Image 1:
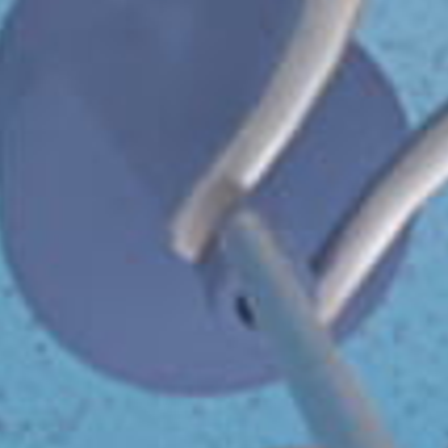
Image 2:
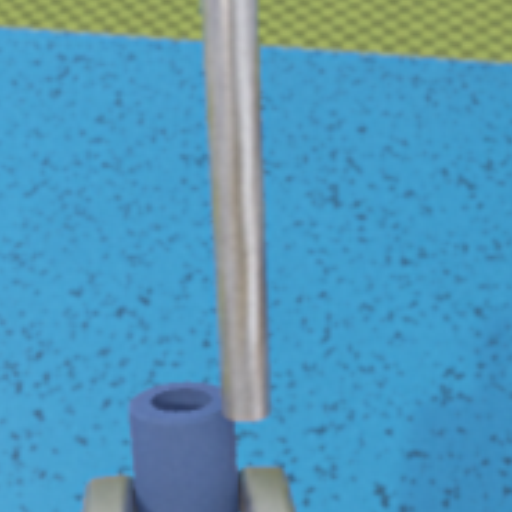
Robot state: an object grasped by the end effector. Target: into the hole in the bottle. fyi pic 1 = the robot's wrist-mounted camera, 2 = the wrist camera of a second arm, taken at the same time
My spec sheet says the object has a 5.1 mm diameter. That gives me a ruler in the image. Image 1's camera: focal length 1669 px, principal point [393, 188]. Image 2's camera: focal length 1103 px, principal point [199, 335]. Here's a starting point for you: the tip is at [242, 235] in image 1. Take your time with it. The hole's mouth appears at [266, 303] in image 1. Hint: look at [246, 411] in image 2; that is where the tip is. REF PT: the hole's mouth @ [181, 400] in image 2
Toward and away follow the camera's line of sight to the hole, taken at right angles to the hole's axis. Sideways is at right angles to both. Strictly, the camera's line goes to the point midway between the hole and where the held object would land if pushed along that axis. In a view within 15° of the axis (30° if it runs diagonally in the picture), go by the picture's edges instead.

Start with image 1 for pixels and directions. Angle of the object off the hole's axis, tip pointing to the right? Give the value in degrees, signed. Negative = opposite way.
0.0
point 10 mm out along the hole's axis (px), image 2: [175, 308]
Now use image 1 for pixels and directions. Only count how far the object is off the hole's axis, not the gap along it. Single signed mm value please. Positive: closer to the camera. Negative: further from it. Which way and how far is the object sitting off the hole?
7.8
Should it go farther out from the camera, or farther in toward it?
Farther out from the camera, 7.8 mm.
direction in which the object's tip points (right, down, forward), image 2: [0.05, 0.94, 0.33]
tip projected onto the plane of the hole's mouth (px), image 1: [242, 235]
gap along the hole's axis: 0.2 mm
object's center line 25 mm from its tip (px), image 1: [287, 320]
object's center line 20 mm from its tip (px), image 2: [238, 215]
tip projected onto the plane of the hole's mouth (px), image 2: [246, 412]
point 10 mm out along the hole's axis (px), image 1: [284, 337]
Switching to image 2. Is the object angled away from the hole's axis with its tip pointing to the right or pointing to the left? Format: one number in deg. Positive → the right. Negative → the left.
0.0
